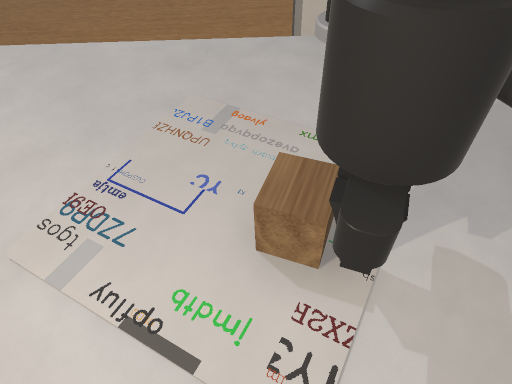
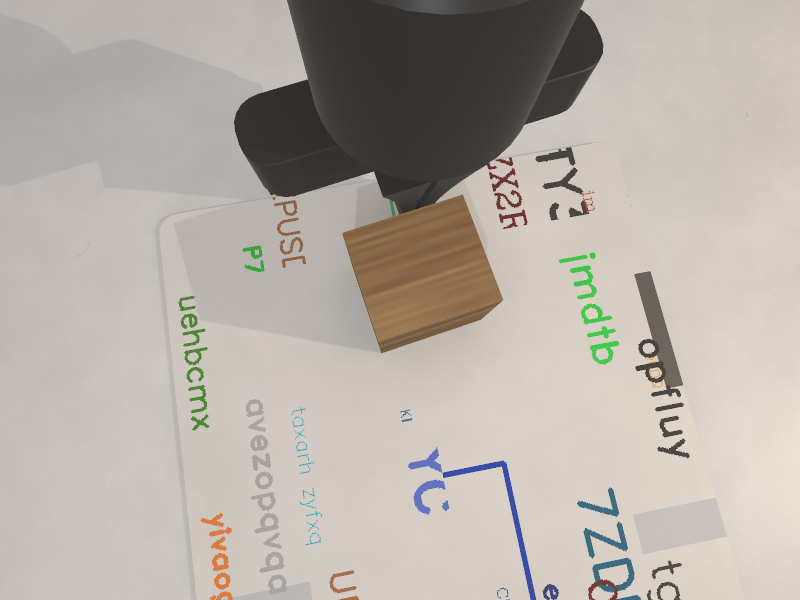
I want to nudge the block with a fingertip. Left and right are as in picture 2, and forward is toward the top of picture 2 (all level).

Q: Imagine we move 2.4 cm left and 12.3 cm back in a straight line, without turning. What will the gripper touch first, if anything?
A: The block
